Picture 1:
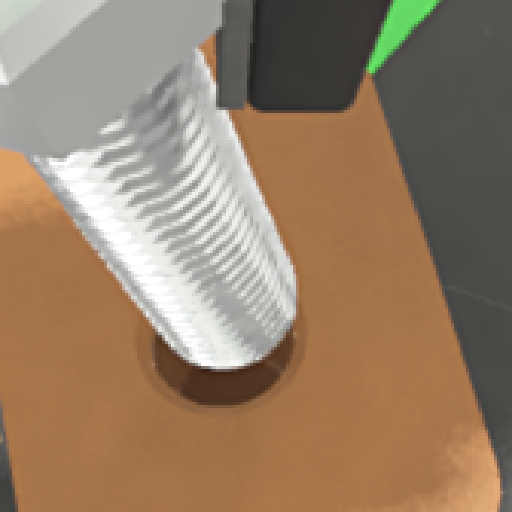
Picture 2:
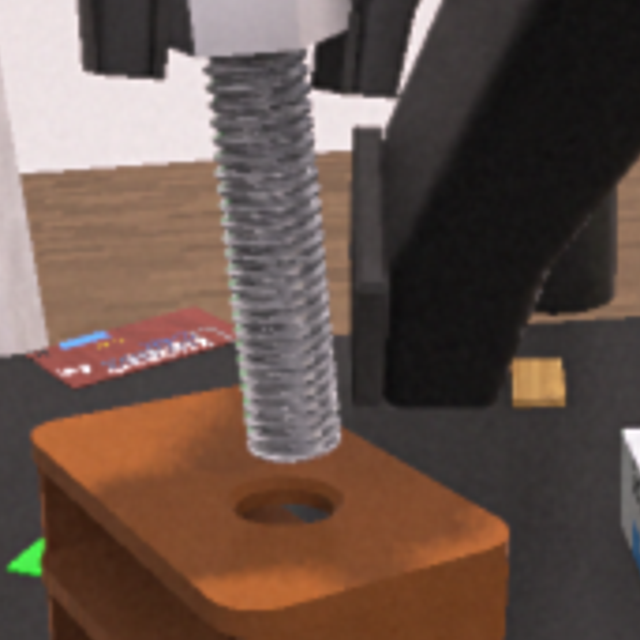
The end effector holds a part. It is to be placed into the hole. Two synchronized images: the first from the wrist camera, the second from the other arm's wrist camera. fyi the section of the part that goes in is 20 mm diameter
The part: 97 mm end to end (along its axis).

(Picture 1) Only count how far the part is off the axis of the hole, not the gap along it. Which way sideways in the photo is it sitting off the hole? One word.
right
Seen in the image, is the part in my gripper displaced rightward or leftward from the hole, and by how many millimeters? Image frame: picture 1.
Rightward, 2 mm
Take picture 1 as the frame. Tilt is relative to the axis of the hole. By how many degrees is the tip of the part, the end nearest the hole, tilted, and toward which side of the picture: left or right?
7° to the right
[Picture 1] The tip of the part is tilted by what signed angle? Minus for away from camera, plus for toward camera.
-3°
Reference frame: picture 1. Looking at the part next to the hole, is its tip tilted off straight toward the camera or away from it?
Its tip is tilted off away from the camera.
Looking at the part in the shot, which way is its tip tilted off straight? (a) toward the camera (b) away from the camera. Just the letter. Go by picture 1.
b
